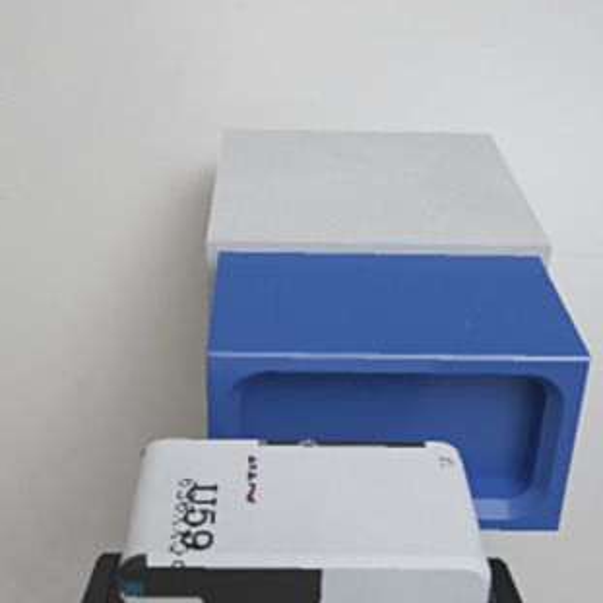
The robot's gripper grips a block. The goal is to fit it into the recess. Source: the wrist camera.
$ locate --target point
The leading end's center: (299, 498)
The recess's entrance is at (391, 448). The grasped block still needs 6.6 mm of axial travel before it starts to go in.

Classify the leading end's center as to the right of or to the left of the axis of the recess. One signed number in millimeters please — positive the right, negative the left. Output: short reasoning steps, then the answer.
Leading end at (299, 498), recess at (391, 448)
Gap along the axis ≈ 6.6 mm
Pushed straight in, it lands at (298, 464)
Its miss has a component of 94.0 px to the left
Scale that way ≈ 6.61 px/mm
Offset = 94.0 / 6.61 = 14.2 mm
So: -14.2

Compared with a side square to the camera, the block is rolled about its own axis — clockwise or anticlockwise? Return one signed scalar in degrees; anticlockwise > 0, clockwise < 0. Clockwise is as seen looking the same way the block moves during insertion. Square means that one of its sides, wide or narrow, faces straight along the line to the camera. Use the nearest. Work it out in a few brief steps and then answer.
Across its leading end, its midline runs from (151, 497) to (447, 500)
Square to the camera, that would run from (151, 502) to (447, 495)
So it's rolled about 3° clockwise
So: -3

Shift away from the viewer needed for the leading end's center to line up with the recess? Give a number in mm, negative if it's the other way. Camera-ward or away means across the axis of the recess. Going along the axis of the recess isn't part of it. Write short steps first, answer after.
Leading end at (299, 498), recess at (391, 448)
Gap along the axis ≈ 6.6 mm
Pushed straight in, it lands at (298, 464)
Its miss has a component of 9.2 px away from the viewer
Scale that way ≈ 5.09 px/mm
Offset = 9.2 / 5.09 = 1.8 mm
So: -1.8

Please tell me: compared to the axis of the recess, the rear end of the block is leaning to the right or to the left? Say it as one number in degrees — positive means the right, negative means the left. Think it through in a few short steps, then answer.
Leading end at (299, 498)
10 mm back along its center line: (301, 557)
If it were straight, that would be at (301, 557)
The difference has a component of 0.1 px to the right
At about 7.42 px/mm, that's 0.1 / 7.42 = 0.0 mm
Its rear end leans asin(0.0 / 10) = 0° that way
So: 0
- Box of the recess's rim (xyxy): [239, 381, 554, 510]
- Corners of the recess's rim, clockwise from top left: (239, 381), (554, 385), (532, 510), (239, 506)
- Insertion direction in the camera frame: [0.00, -0.39, 0.92]
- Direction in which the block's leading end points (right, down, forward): [0.00, -0.39, 0.92]
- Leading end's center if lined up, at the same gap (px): (396, 482)
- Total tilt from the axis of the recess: 0°
